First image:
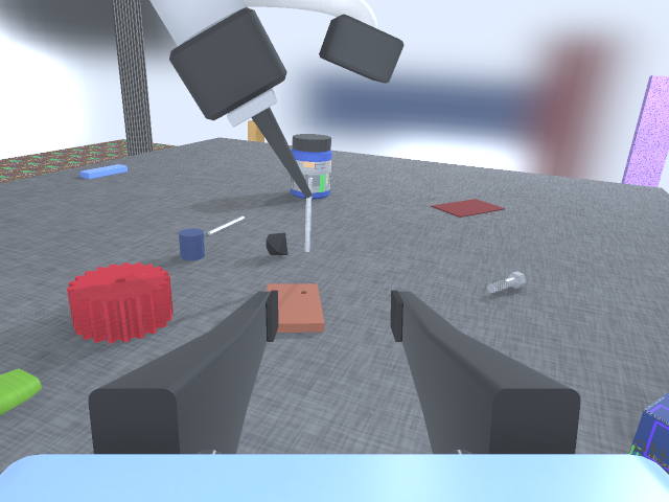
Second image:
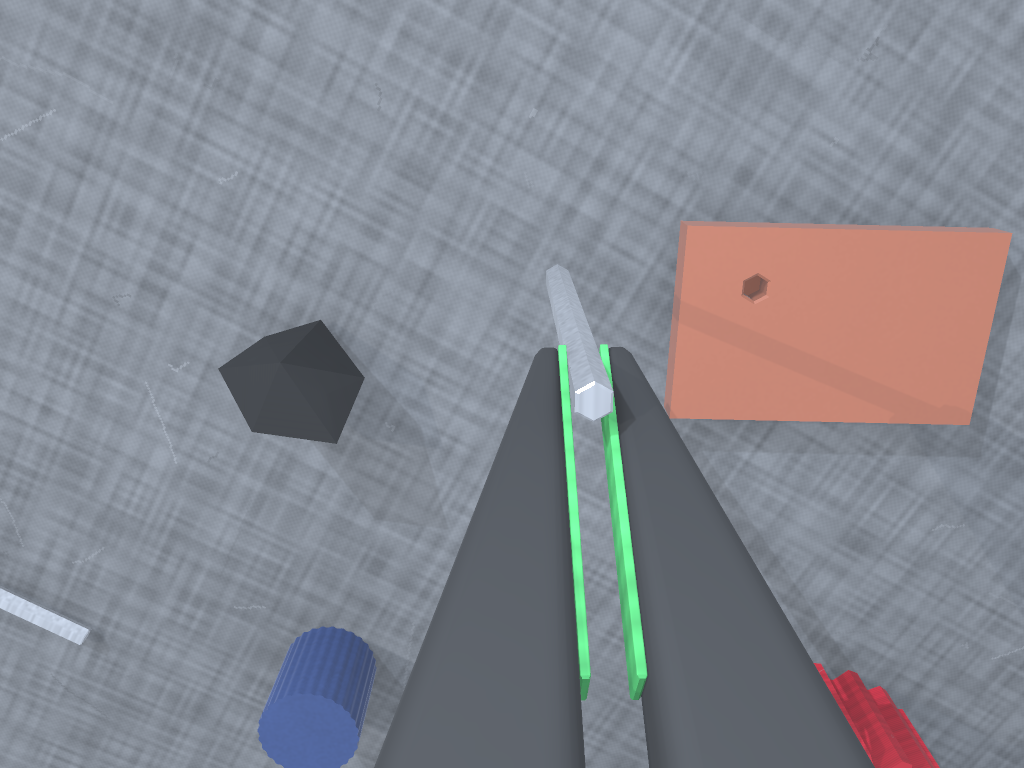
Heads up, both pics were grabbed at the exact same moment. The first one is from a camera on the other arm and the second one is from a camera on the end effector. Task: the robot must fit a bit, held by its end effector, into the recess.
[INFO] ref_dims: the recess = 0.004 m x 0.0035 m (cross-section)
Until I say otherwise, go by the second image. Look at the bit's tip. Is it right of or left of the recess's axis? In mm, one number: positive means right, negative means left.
-30.9
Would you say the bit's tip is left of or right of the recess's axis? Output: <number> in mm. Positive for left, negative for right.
30.9
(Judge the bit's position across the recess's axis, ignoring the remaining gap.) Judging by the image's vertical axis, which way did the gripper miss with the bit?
Up
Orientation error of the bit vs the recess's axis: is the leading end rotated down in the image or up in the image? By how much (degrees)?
0.0°
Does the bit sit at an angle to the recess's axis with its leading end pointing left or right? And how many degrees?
0.6° left
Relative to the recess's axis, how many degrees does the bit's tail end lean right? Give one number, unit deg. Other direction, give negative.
0.6
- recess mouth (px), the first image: [303, 292]
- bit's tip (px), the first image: [307, 251]
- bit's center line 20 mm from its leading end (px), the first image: [308, 221]
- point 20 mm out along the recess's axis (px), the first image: [304, 260]
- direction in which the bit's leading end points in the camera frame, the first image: [-0.05, 0.93, 0.37]
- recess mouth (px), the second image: [756, 288]
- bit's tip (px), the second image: [557, 276]
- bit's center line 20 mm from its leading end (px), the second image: [567, 313]
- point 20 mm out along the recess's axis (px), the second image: [800, 322]
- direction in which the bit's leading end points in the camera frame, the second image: [0.00, -0.33, 0.95]
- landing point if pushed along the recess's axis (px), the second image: [552, 258]
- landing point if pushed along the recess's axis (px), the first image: [306, 270]
